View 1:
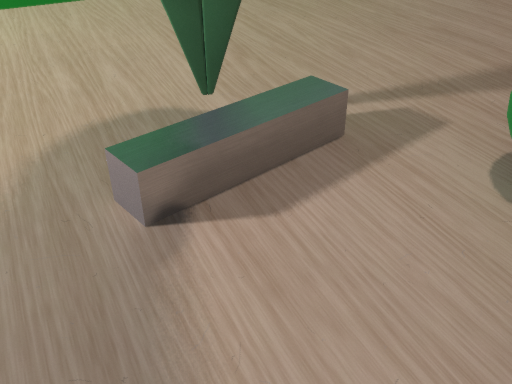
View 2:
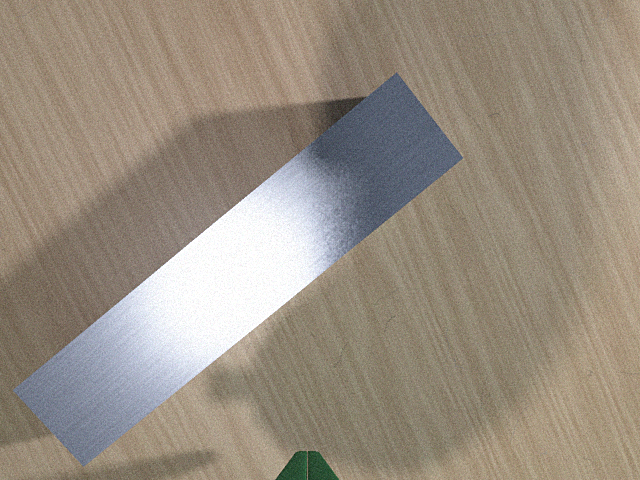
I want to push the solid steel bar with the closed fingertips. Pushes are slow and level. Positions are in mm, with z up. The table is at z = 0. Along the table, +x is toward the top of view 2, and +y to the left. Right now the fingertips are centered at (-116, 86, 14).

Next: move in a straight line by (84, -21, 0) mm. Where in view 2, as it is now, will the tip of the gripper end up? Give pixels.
(388, 151)

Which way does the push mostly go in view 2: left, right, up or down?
up

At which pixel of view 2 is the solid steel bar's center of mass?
(242, 267)

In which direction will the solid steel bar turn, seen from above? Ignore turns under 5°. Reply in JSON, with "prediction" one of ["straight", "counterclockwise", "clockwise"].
{"prediction": "counterclockwise"}
